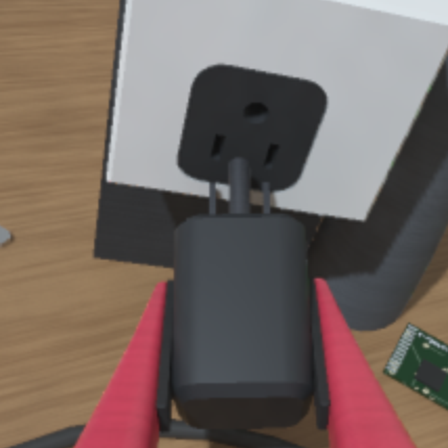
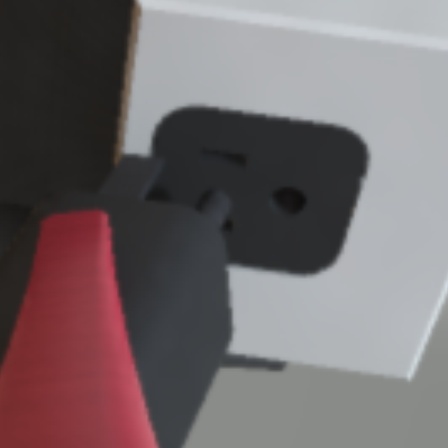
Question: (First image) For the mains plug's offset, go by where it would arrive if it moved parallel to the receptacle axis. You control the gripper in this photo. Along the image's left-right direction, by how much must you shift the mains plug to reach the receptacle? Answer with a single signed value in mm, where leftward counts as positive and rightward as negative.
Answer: -2.9 mm
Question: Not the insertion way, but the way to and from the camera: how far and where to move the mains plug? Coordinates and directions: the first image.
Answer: 10.3 mm closer to the camera
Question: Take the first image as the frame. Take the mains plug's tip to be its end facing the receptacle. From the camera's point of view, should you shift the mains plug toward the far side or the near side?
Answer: The near side
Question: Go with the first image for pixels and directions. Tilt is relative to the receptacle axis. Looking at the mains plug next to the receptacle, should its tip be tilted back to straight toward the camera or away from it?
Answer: Its tip should be tilted back away from the camera.
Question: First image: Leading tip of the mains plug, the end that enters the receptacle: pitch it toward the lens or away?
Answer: Away
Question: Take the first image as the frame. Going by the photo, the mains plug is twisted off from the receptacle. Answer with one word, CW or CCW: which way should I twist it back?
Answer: CW
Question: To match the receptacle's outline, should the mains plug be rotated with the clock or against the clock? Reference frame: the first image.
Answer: with
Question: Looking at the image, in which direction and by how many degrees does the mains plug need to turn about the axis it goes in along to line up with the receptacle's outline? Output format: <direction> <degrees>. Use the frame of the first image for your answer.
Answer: clockwise 14
